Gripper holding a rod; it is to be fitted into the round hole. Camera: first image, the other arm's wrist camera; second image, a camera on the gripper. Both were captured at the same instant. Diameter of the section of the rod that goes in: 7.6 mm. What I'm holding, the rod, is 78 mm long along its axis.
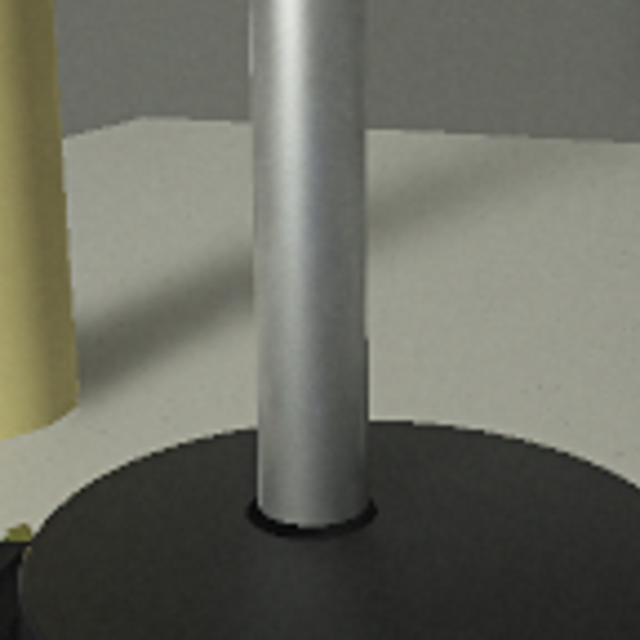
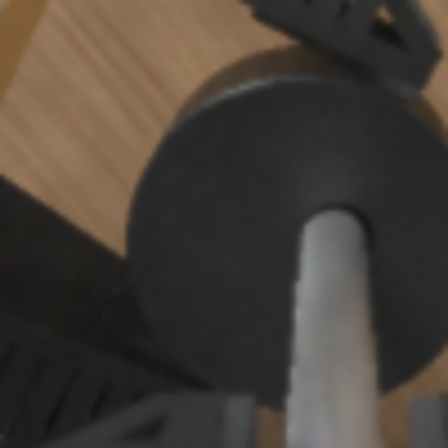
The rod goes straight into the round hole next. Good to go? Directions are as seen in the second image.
Yes. It's lined up and straight, so guide it straight in.

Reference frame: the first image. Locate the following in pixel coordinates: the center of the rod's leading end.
(313,501)

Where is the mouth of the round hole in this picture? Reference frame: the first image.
(311,509)

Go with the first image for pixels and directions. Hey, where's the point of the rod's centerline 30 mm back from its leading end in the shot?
(308,59)

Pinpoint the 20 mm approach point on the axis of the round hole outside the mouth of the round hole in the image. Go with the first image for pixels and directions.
(307,223)

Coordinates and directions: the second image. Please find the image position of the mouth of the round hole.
(337,238)

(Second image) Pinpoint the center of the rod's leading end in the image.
(333,241)

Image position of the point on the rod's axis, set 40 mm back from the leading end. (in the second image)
(334,433)

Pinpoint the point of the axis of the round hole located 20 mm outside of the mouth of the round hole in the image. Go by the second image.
(337,315)

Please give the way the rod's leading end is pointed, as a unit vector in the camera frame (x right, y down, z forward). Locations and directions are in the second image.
[0.02, -0.20, 0.98]

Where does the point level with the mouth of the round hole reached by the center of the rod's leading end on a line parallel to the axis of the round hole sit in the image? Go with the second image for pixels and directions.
(333,238)

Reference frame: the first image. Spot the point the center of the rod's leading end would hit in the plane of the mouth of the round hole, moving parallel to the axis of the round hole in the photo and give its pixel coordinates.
(313,512)
